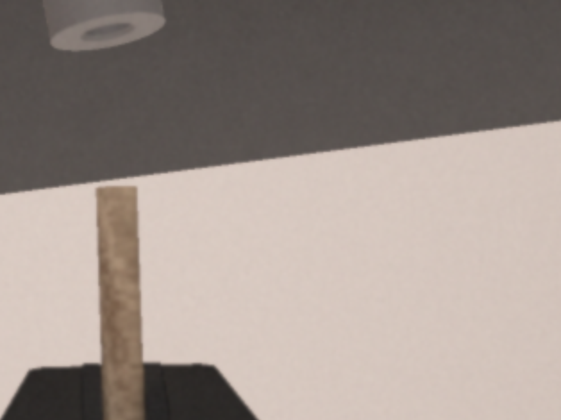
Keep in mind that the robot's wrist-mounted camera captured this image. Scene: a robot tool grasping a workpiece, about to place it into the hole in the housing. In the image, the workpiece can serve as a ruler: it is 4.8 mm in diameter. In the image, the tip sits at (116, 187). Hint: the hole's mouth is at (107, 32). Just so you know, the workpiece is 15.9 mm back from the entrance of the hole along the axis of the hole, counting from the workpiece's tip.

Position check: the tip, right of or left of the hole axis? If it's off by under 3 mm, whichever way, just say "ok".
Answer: ok
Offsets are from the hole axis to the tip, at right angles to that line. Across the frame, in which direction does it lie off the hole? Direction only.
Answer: left
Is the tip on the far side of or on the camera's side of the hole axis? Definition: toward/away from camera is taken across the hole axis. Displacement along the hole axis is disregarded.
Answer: Far side
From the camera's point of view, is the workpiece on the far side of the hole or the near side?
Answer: The far side
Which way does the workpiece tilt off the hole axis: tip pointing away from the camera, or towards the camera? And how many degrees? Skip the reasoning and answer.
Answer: Towards, 2°
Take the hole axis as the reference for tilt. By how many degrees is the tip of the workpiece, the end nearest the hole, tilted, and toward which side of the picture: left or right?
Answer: 9° to the right
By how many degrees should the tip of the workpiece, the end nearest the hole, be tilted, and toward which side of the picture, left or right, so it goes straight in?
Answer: 9° to the left
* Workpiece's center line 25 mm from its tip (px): (123, 407)
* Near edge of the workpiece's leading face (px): (115, 185)
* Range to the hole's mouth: 13.2 cm
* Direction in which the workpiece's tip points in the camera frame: [-0.02, -0.99, 0.10]
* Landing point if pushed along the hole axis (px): (91, 54)
